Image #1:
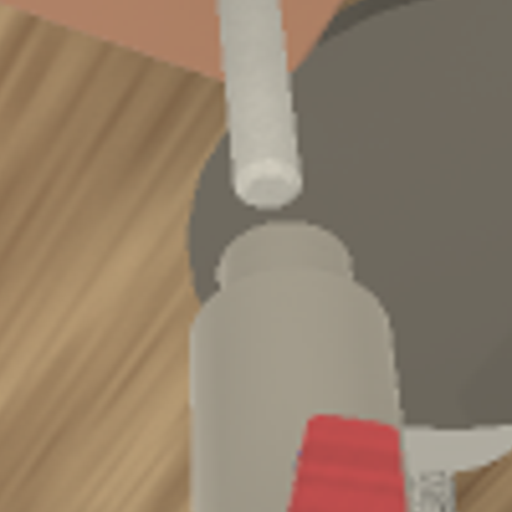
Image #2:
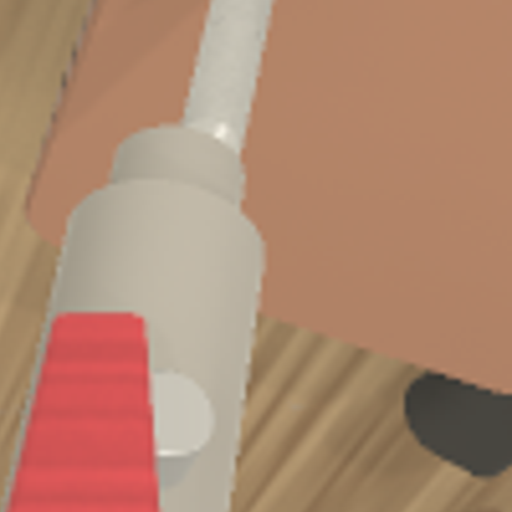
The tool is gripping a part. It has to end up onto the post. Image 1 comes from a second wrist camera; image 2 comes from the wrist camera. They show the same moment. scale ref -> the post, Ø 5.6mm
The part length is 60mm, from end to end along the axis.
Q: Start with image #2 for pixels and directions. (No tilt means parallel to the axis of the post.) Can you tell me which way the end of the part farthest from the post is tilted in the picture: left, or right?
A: Right
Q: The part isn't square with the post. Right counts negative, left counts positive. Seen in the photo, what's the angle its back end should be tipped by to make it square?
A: 2°
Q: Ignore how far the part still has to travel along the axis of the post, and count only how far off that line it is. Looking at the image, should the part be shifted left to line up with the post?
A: No
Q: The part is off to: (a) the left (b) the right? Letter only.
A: a
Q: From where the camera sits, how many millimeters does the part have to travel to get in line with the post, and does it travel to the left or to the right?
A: 2 mm, to the right
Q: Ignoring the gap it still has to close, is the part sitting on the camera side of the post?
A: Yes
